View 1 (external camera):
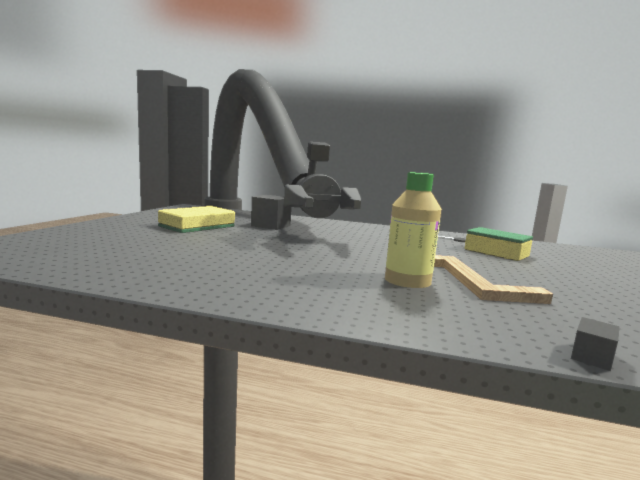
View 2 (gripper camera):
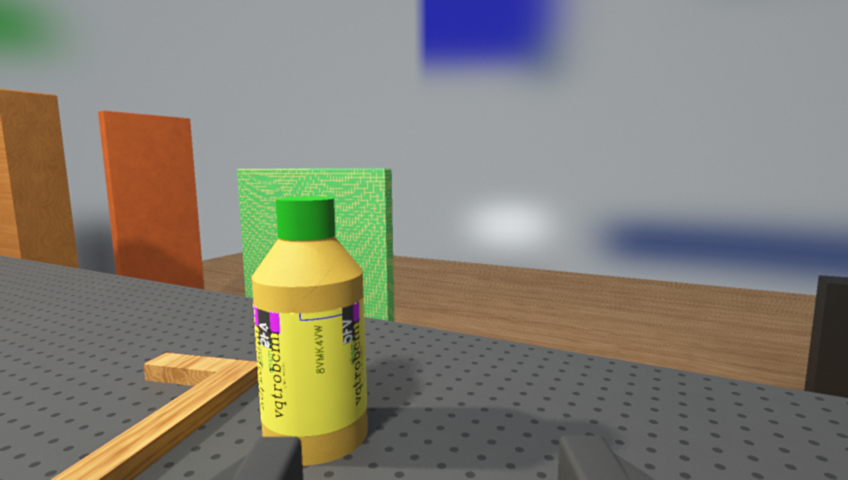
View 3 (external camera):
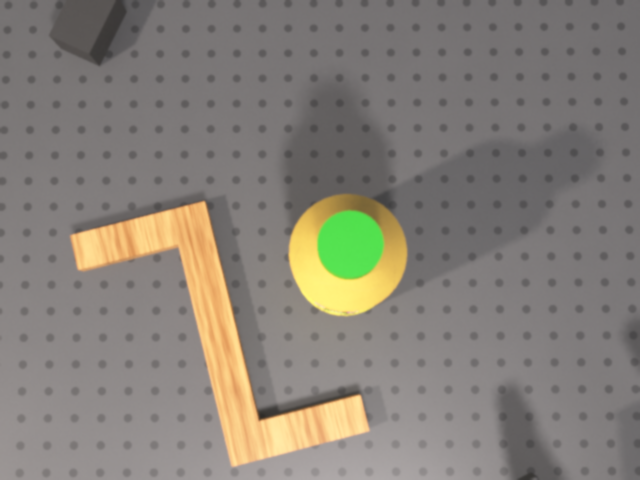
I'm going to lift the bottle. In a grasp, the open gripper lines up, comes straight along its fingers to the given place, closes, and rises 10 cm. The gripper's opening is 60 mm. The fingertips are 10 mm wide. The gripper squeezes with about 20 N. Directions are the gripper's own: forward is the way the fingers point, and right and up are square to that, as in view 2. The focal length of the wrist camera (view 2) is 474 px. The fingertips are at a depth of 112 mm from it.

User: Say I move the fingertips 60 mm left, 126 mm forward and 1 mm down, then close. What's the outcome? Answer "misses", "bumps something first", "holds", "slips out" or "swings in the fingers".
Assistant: holds
